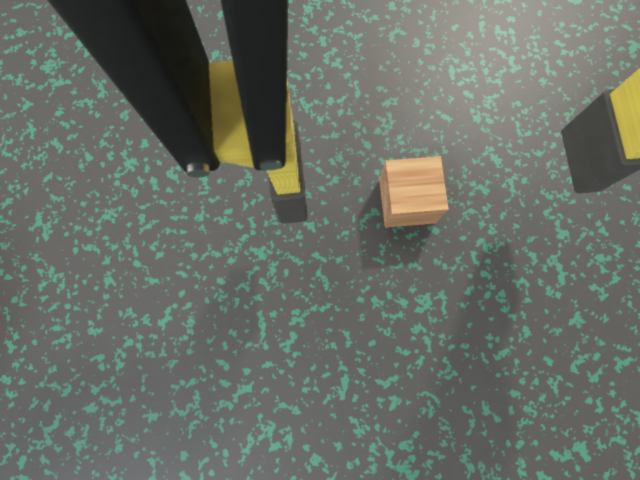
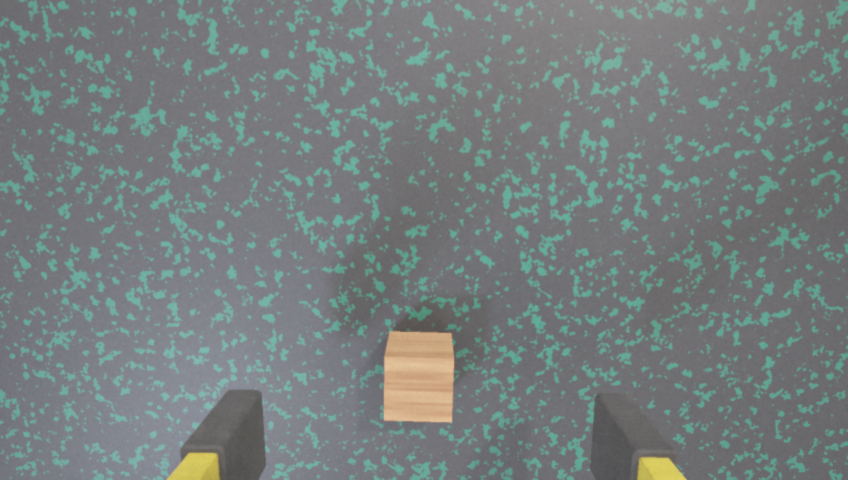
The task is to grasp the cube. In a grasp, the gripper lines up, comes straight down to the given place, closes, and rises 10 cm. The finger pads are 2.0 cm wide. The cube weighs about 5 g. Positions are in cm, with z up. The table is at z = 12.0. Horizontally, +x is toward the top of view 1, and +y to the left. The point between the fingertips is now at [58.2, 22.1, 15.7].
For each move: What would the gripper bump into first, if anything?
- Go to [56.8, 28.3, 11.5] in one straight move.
The cube
